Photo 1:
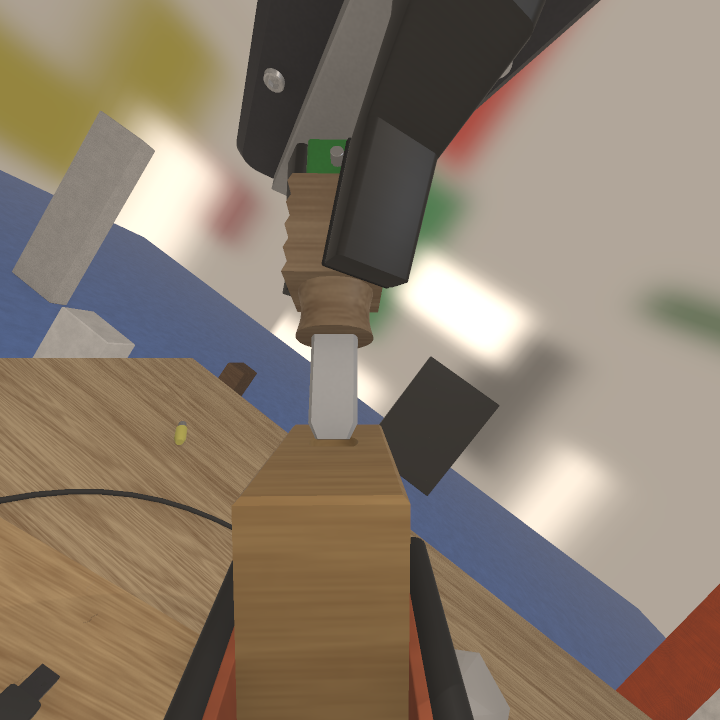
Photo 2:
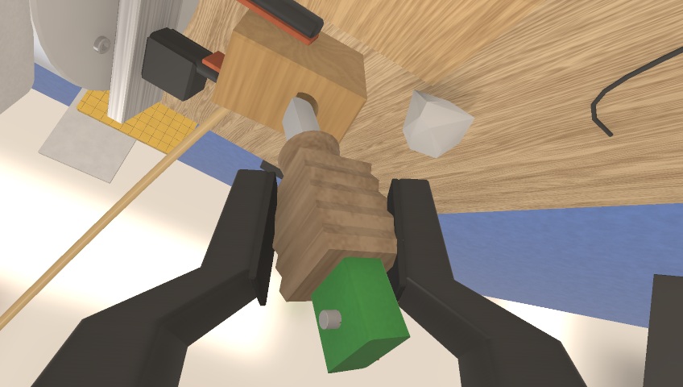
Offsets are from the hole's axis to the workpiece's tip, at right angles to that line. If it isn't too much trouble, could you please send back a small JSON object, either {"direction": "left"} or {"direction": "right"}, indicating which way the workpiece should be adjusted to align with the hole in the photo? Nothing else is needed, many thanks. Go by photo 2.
{"direction": "right"}

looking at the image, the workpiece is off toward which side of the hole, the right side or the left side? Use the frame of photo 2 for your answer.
the left side

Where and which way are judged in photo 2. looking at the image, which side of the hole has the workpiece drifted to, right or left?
left

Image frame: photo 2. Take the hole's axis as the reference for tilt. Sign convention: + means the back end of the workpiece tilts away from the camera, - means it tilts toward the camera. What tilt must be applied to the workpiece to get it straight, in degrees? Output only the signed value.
-5

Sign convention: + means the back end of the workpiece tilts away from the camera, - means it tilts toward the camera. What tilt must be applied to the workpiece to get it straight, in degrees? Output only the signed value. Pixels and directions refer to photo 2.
-5

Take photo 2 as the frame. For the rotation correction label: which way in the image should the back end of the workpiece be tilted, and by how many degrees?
Left, 17°
